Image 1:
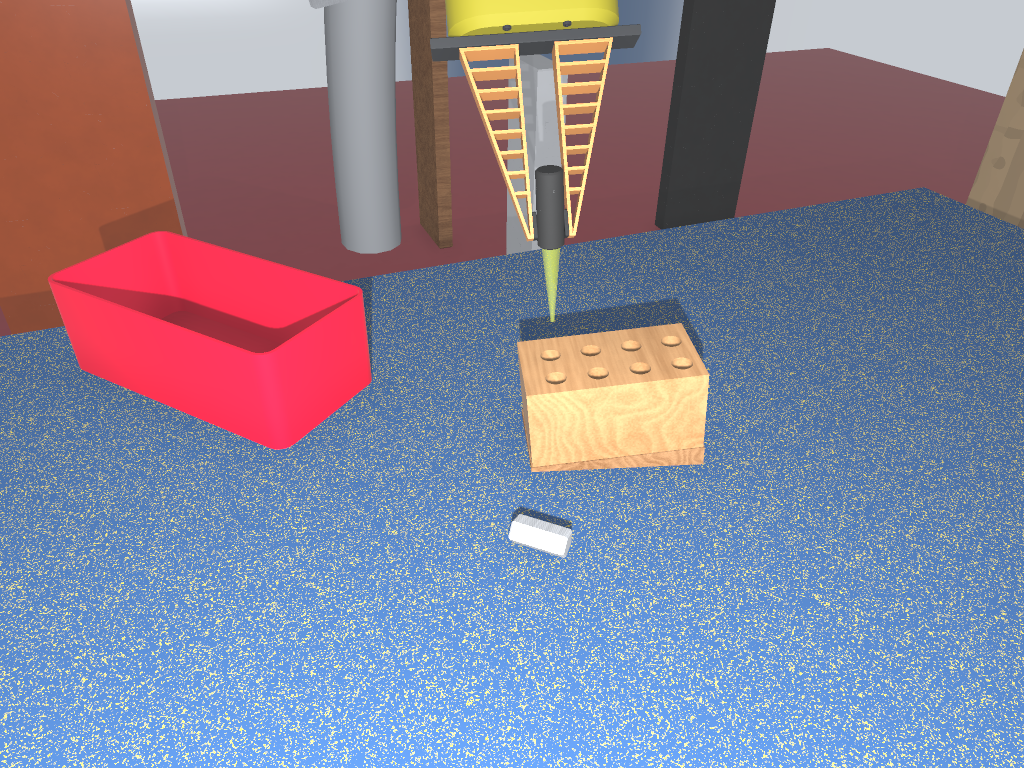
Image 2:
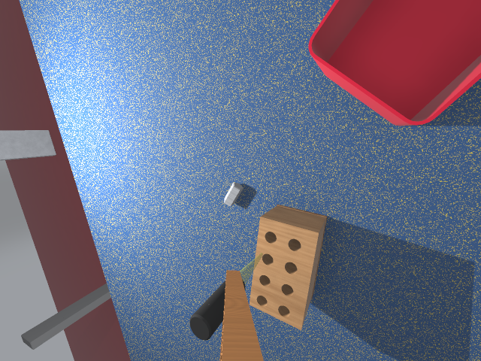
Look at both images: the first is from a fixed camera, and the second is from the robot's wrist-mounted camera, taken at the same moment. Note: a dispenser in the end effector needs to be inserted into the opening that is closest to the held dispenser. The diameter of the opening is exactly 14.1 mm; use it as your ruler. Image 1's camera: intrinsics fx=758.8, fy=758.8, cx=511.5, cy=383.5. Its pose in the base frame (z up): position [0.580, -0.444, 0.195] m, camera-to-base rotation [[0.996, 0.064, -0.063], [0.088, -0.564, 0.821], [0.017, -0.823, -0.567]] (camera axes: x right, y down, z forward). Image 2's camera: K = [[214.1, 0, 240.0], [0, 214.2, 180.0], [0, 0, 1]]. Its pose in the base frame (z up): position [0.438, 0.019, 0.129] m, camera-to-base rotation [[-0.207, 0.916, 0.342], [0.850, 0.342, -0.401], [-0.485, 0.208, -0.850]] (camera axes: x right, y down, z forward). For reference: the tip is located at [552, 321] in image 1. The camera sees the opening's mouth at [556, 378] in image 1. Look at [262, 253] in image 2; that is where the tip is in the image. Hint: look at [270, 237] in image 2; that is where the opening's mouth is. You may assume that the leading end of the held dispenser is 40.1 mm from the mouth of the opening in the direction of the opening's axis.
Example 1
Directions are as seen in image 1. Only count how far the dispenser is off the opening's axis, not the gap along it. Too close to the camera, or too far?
Too far.
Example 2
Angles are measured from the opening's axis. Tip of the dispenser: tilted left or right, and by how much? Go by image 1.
Left by 2°
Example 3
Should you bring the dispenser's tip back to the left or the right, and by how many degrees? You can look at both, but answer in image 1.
The right, 2°
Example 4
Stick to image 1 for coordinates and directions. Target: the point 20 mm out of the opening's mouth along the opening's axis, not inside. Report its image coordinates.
[554, 352]
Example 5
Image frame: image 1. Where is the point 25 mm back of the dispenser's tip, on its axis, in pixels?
[551, 285]
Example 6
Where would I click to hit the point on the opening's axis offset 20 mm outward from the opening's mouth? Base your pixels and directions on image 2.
[264, 243]
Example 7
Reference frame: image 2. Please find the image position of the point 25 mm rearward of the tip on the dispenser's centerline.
[251, 266]
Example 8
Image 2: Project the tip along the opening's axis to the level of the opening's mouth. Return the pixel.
[275, 239]
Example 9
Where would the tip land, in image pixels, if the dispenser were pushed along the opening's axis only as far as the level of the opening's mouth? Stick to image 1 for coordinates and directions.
[555, 372]
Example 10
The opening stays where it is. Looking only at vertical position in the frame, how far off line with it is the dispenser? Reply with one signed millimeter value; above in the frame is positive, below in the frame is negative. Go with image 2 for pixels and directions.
-1.1 mm
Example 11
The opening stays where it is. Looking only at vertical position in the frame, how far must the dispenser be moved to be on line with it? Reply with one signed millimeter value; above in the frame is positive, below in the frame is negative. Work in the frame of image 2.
+1.1 mm
